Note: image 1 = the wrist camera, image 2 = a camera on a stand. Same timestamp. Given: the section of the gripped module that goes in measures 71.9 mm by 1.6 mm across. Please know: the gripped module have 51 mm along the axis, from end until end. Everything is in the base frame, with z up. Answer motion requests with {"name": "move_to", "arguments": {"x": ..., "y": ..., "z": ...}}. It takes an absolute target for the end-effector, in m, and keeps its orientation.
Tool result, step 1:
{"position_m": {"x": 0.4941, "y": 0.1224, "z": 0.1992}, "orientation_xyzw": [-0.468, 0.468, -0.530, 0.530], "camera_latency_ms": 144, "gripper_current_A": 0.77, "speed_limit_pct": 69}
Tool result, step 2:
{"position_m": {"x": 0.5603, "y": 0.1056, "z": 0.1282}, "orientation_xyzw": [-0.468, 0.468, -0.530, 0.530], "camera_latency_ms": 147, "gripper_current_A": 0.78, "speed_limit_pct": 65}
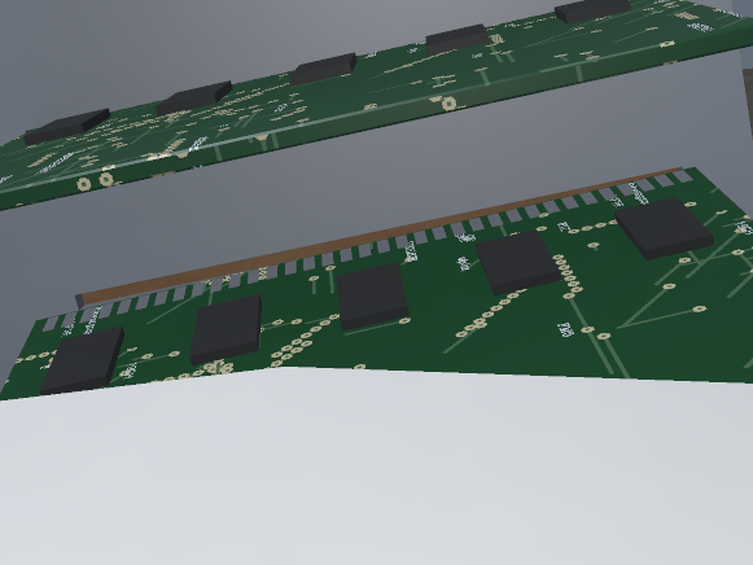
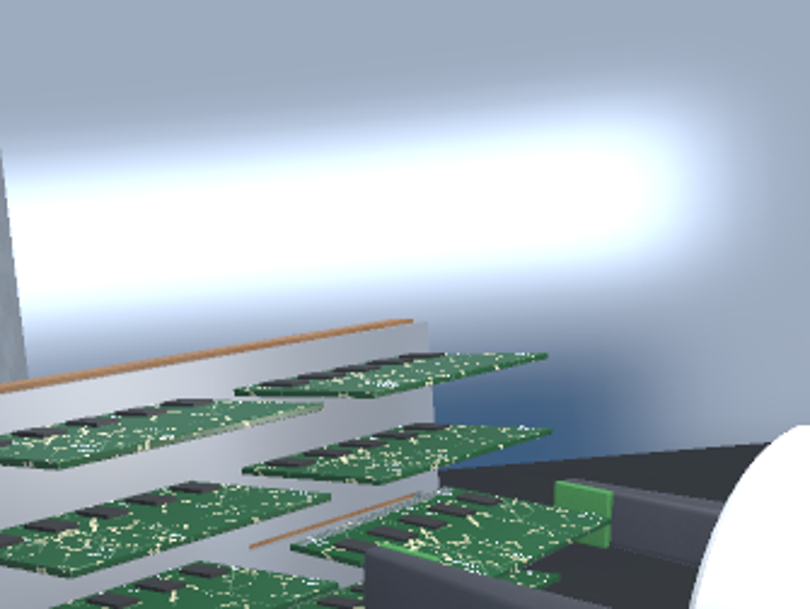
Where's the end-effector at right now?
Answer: {"x": 0.5603, "y": 0.1056, "z": 0.1282}

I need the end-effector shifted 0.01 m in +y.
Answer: {"name": "move_to", "arguments": {"x": 0.5603, "y": 0.1156, "z": 0.1282}}
